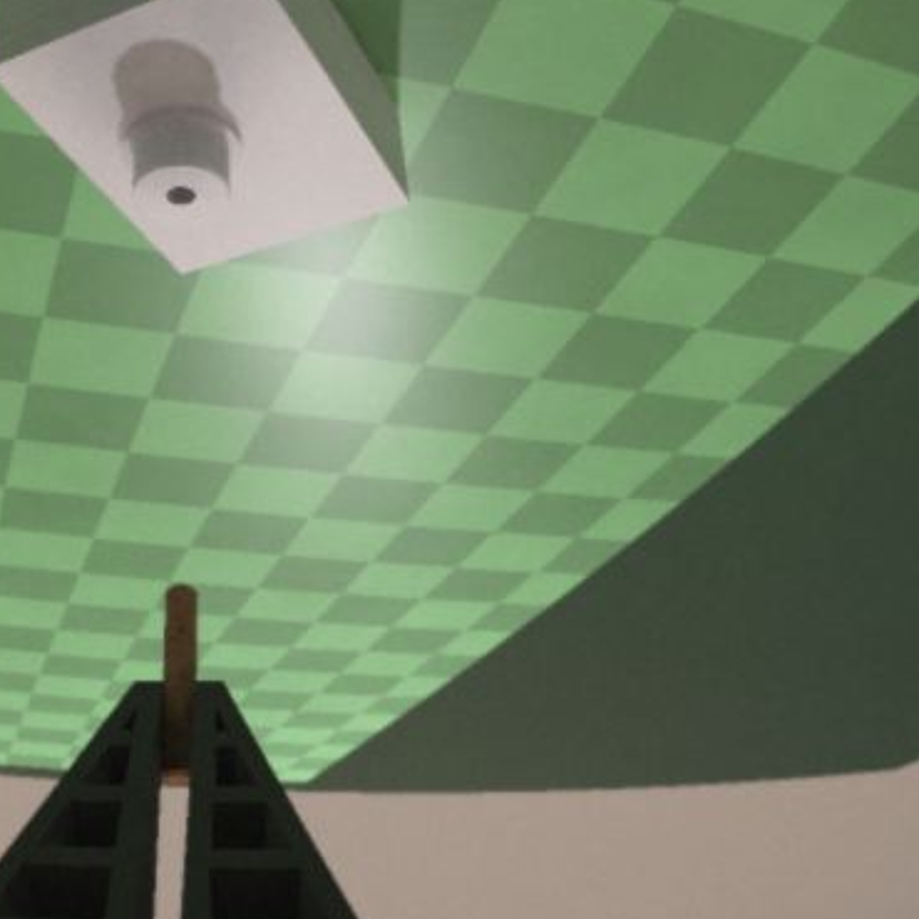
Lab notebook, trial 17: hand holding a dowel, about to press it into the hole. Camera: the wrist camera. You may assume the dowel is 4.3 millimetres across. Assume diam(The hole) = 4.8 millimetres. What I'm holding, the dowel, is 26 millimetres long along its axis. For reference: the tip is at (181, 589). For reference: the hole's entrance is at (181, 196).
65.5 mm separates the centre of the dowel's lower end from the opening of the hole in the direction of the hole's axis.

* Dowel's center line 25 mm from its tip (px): (177, 768)
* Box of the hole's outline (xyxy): [166, 186, 195, 205]
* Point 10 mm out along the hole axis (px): (180, 246)
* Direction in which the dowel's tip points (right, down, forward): [-0.01, -0.76, 0.65]
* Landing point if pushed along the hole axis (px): (185, 196)
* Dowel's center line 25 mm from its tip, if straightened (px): (181, 774)
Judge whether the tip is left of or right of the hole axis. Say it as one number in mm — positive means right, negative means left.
1
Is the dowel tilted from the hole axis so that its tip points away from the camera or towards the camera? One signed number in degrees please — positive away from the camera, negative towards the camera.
6
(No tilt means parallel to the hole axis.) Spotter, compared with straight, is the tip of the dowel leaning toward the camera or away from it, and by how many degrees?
Away from the camera, 6°
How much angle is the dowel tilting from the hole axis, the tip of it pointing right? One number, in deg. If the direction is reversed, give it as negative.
1
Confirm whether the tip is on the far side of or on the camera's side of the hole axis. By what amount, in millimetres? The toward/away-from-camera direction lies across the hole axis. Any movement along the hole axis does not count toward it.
0 mm
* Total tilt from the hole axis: 6°
